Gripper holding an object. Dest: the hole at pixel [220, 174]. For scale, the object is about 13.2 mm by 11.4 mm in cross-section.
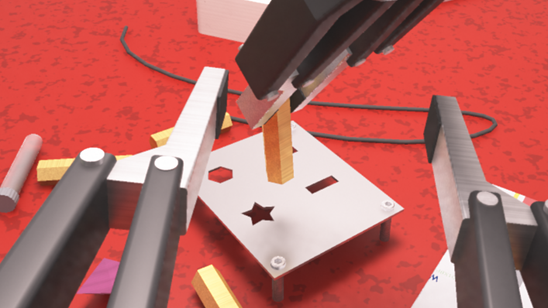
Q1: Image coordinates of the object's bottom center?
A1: [279, 174]

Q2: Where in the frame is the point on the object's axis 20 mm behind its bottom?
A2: [277, 139]

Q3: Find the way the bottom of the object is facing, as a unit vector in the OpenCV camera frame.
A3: [-0.01, 0.81, 0.59]

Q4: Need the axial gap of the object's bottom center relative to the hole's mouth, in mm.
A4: 26.1

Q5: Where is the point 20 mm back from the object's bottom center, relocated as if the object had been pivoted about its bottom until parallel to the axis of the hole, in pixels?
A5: [280, 137]

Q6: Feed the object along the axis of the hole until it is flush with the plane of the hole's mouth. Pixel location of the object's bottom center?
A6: [279, 219]

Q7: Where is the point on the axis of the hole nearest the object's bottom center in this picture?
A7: [218, 131]

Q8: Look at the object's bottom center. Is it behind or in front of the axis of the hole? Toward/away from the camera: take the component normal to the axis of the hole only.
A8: In front

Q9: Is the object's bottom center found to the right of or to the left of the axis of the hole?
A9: Right

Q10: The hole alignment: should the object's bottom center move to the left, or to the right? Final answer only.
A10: Left

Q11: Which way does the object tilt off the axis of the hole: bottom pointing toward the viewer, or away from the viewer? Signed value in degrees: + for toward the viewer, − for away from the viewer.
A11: -5

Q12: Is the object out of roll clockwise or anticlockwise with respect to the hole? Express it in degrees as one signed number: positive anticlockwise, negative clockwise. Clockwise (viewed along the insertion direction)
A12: 4
